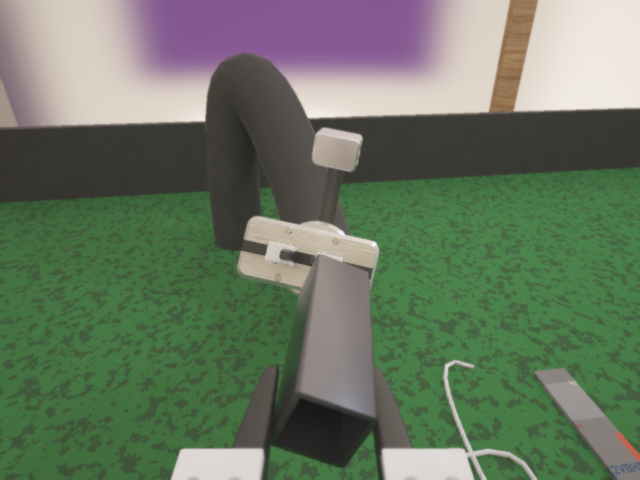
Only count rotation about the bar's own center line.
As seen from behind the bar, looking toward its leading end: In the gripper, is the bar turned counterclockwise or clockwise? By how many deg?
clockwise, 22°
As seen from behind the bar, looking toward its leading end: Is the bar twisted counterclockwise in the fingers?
no
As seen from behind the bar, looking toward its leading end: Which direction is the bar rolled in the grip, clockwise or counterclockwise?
clockwise
